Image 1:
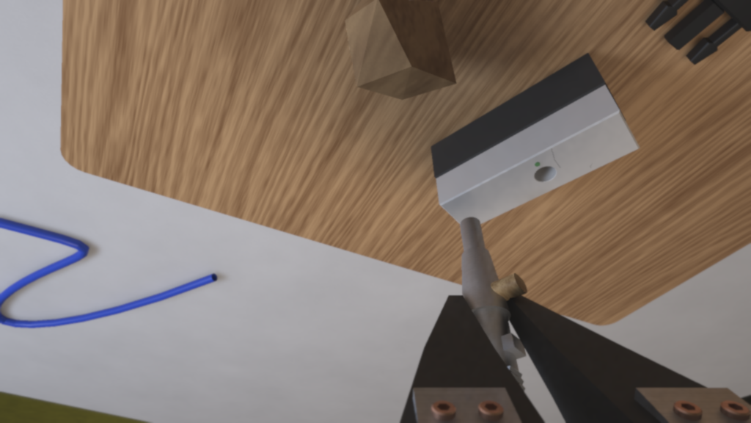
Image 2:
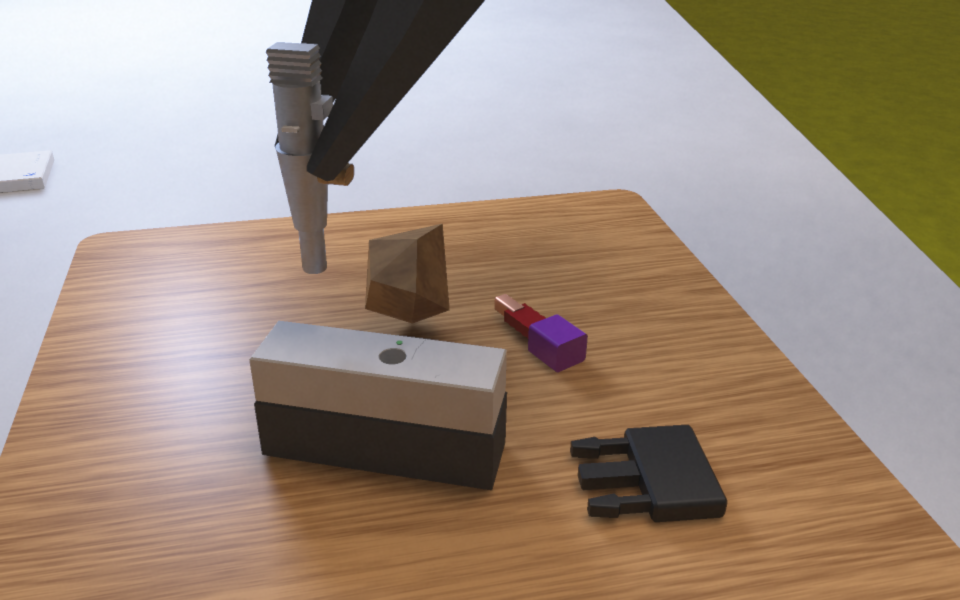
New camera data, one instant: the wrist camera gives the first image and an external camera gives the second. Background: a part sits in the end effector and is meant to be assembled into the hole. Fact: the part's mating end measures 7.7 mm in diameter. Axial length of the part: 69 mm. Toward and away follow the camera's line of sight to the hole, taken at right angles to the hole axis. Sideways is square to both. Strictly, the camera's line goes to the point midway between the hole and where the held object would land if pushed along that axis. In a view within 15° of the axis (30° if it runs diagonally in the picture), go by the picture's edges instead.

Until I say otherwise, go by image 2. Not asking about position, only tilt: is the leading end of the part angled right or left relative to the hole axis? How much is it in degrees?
0.0 degrees
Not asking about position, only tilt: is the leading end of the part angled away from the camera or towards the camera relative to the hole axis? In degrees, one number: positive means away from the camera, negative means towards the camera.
0.0
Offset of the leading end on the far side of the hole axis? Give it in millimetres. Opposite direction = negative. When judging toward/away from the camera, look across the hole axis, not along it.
23.8
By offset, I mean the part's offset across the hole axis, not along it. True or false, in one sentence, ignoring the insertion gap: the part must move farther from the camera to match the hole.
False, it must not move farther from the camera.
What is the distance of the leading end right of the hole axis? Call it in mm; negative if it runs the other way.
-21.8
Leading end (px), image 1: x=470, y=223
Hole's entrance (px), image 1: x=545, y=174
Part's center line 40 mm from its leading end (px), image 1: x=486, y=316
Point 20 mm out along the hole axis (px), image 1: x=558, y=211
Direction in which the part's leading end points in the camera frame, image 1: [0.00, -0.74, 0.68]
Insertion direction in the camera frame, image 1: [0.00, -0.74, 0.68]
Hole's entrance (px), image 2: x=392, y=356
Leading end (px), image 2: x=314, y=268
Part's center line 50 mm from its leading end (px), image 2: x=299, y=115
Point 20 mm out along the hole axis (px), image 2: x=390, y=300
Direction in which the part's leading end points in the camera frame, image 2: [-0.01, 0.85, 0.52]
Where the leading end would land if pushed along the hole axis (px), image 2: x=320, y=320
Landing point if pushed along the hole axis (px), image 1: x=463, y=187
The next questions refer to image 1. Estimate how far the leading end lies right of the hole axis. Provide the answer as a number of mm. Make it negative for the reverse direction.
-32.0
